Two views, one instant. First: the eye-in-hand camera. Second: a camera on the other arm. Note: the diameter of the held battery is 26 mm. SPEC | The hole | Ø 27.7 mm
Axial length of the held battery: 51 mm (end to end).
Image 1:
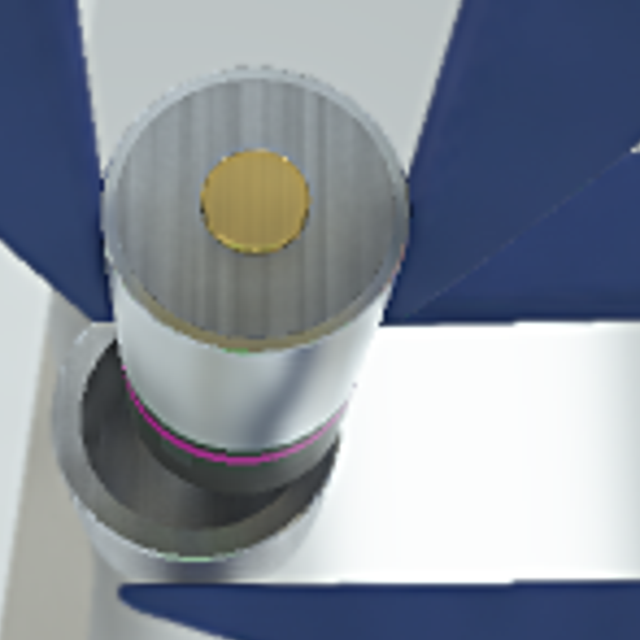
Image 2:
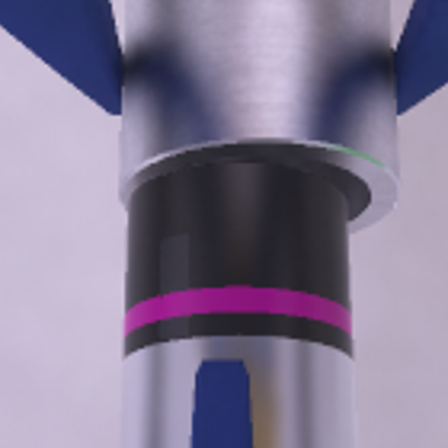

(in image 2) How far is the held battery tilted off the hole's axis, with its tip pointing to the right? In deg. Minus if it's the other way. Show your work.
Tip at (237, 206)
10 mm back along its center line: (237, 285)
If it were straight, that would be at (237, 285)
The difference has a component of 0.0 px to the left
At about 8.63 px/mm, that's 0.0 / 8.63 = 0.0 mm
Its tail end leans asin(0.0 / 10) = 0° that way
=> 0

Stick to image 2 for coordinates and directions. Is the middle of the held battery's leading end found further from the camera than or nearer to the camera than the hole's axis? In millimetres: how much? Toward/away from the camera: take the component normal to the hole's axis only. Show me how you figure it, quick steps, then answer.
Image 2: tip at (237, 206), hole at (259, 201)
Image 1: tip at (237, 387), hole at (195, 416)
Let g be the gap along the axis, d the offset away from image 2's camera, and s the offset to the right in image 2
s ≈ -2.7 mm
In image 2 it looks 0.5 mm out along the axis: 0.92 g + 0.38 d = 0.5
In image 1 it looks 5.0 mm across the axis (right is positive): -1.0 d - 0.02 s = 5.0
Solving: g = 2.6 mm, d = -4.9 mm
=> Nearer, 4.9 mm

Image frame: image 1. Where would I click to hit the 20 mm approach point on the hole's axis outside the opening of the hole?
(194, 362)

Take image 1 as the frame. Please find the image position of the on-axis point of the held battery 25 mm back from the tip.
(244, 312)

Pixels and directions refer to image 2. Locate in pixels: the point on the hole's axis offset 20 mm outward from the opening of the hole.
(261, 358)

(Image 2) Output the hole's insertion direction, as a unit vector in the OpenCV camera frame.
[0.00, -0.94, 0.33]

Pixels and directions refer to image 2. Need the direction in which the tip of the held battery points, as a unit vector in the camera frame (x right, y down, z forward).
[0.00, -0.94, 0.34]

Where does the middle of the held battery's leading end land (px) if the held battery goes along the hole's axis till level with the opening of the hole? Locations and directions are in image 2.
(237, 186)

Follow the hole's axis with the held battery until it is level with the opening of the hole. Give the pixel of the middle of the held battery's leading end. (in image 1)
(237, 394)
